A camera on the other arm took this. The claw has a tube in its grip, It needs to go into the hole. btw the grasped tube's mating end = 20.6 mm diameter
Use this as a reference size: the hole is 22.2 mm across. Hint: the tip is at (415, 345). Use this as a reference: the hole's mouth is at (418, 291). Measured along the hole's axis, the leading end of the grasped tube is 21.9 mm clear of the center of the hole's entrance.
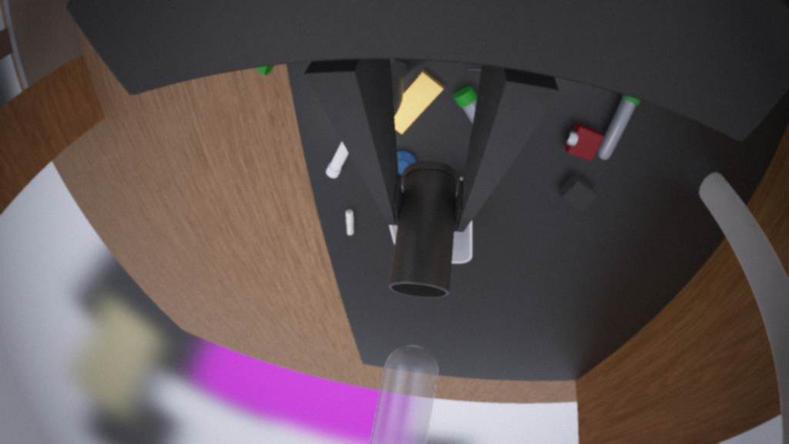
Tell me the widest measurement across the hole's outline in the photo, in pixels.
55 px

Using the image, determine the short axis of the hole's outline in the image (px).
12 px

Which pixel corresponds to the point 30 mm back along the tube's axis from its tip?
(402, 419)

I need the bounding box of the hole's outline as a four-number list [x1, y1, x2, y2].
[391, 283, 445, 297]

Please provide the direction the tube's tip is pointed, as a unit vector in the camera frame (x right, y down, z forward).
[0.17, -0.86, 0.48]

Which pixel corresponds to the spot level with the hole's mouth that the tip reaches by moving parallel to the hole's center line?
(422, 292)

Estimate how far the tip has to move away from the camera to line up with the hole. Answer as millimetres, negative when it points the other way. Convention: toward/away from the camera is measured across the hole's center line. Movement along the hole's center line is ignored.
-1.8

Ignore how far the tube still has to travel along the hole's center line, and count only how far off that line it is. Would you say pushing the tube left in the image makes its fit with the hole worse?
No

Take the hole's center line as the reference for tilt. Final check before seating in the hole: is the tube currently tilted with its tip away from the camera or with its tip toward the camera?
It is tilted with its tip 4° away from the camera.

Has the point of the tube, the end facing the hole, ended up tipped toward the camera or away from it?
Away from it

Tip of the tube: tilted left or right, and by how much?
Right by 2°

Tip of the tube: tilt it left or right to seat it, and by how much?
Left by 2°
